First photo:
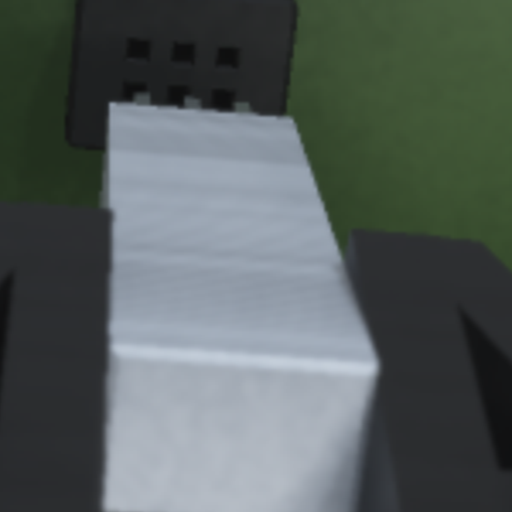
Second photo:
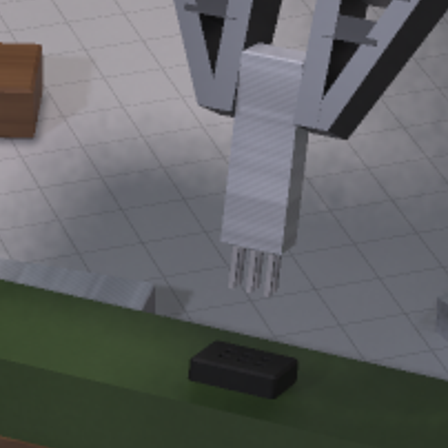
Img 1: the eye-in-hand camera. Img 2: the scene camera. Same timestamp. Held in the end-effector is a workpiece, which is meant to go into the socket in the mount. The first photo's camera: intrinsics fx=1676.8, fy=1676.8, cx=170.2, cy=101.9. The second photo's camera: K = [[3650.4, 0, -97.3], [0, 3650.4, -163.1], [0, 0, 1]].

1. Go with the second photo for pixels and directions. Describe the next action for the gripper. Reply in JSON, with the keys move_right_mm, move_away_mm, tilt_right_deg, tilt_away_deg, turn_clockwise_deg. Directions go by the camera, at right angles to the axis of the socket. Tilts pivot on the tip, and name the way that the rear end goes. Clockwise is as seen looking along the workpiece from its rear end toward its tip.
{"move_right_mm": 0.0, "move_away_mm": 0.0, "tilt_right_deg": 0, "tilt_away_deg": 0, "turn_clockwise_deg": 0}
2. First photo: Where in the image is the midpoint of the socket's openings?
(181, 75)
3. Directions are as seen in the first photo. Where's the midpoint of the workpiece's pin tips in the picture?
(188, 128)
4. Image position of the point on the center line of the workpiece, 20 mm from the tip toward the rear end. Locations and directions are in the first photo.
(211, 283)
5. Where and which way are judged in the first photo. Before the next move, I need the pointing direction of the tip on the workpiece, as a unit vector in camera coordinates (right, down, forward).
[-0.04, -0.29, 0.96]
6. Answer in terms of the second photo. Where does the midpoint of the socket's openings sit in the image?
(244, 357)
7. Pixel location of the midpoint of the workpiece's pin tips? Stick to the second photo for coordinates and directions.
(252, 289)
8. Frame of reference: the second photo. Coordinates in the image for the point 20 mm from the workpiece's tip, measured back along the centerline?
(269, 146)
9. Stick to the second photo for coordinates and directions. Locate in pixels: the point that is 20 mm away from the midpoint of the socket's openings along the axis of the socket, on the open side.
(261, 215)
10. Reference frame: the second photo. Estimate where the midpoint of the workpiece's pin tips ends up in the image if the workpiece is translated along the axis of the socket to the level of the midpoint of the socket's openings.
(245, 357)
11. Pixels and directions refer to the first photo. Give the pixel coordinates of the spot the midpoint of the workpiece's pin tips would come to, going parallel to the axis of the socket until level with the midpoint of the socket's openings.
(180, 76)
